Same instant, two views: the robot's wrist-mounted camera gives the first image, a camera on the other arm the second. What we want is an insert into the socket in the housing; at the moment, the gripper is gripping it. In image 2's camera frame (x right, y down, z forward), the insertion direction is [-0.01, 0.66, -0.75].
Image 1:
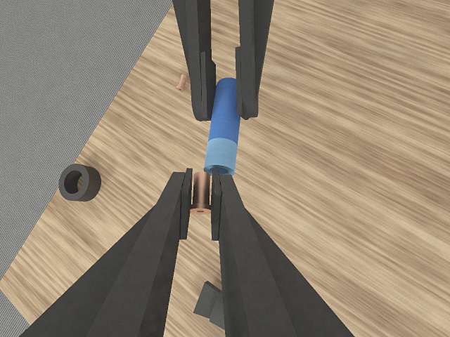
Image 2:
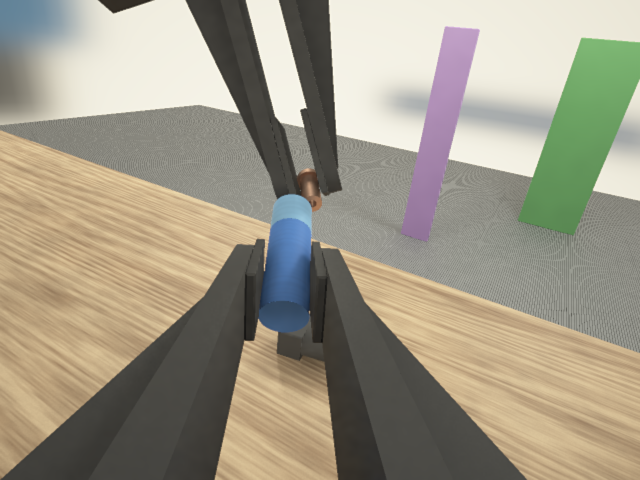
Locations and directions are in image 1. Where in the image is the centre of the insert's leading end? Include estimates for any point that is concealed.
x=202, y=174

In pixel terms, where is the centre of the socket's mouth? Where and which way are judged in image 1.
x=219, y=171

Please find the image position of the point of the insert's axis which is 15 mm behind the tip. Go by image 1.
x=200, y=208

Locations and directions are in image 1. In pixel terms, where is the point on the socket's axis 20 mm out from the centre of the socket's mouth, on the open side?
x=213, y=216

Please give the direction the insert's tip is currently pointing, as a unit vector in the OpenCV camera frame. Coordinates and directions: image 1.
[0.02, -0.91, 0.41]

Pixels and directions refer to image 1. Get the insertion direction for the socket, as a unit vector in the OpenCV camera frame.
[0.11, -0.91, 0.41]

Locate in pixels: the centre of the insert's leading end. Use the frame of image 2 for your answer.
x=312, y=203

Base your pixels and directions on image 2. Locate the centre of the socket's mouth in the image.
x=292, y=210

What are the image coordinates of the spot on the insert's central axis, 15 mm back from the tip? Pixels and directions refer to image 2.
x=309, y=180

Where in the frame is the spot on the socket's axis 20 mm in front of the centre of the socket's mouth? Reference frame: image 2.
x=295, y=178

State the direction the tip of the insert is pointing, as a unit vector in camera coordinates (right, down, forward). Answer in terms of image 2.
[0.09, 0.65, -0.76]

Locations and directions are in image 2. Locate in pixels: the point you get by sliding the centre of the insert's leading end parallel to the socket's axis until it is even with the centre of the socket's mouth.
x=312, y=207

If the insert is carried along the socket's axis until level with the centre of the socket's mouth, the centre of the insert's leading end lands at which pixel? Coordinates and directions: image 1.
x=203, y=170

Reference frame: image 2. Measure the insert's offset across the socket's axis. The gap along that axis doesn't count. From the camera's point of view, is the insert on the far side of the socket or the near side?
The near side

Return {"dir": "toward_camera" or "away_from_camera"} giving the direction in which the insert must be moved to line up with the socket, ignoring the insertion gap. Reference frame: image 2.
{"dir": "away_from_camera"}

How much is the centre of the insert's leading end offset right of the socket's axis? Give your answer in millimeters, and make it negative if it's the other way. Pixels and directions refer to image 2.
+6.8

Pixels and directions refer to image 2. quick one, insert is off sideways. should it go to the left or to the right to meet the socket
to the left

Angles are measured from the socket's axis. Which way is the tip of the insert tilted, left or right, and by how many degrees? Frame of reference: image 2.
Right, 5 degrees

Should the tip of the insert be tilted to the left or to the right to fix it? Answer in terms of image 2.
The tip should be tilted to the left.
